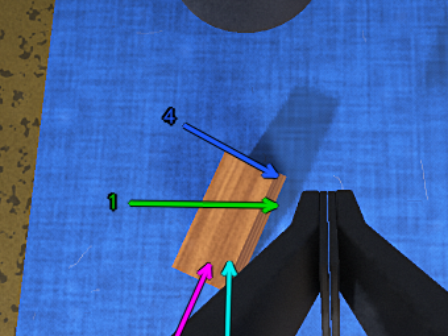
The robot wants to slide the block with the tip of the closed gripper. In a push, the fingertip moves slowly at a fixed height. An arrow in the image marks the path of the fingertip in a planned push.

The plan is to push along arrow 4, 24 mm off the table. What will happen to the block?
It slides, and turns clockwise by about 65° (seen from above).
